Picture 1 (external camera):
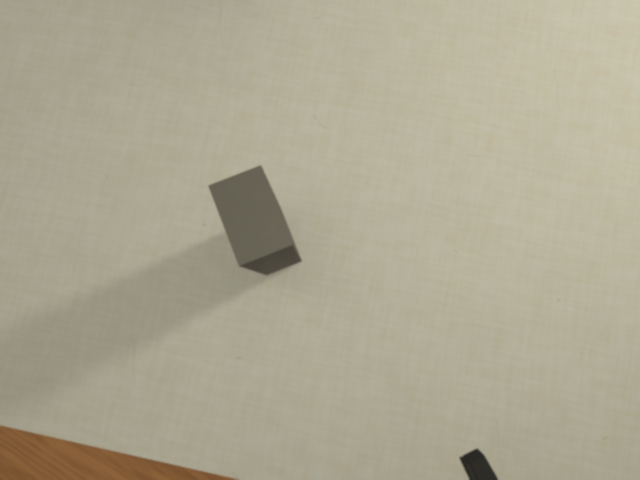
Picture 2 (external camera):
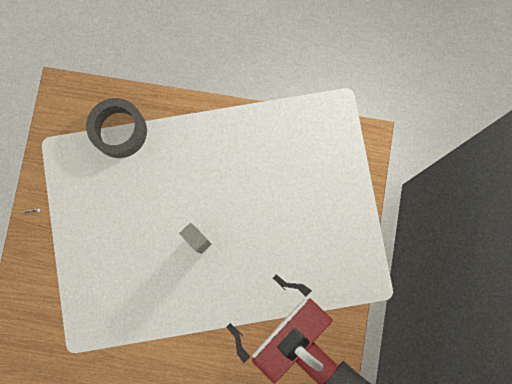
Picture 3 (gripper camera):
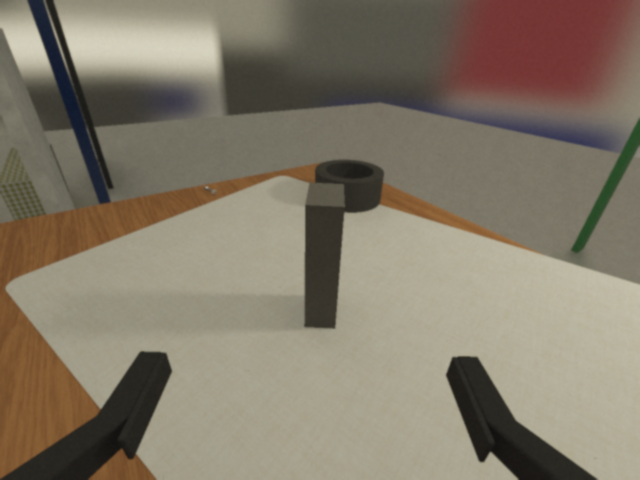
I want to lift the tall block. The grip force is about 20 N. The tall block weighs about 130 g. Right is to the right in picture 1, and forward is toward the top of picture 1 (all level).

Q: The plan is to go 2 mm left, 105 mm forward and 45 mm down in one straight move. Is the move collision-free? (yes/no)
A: yes
